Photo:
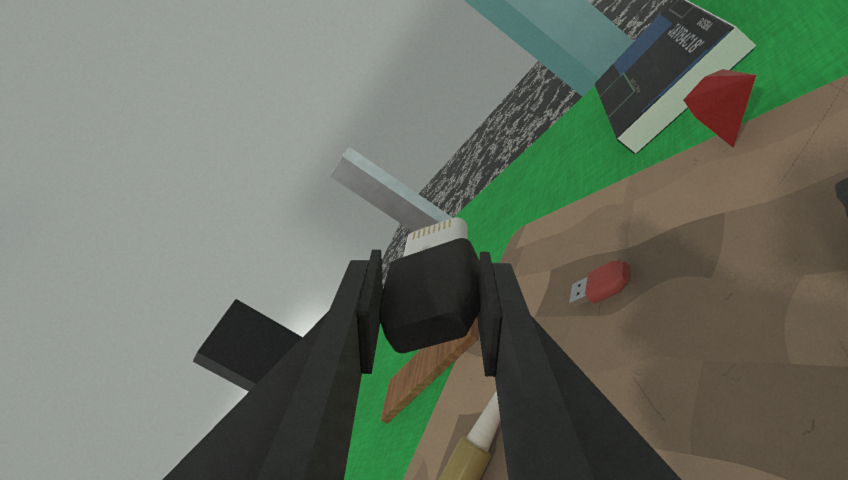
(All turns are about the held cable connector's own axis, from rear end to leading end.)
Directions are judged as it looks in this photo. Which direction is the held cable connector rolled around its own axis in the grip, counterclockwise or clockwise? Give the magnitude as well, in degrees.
26° counterclockwise
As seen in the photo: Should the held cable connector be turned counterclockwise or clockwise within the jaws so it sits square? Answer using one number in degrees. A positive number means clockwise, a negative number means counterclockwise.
26
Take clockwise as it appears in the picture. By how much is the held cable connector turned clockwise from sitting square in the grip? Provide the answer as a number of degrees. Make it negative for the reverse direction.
-26
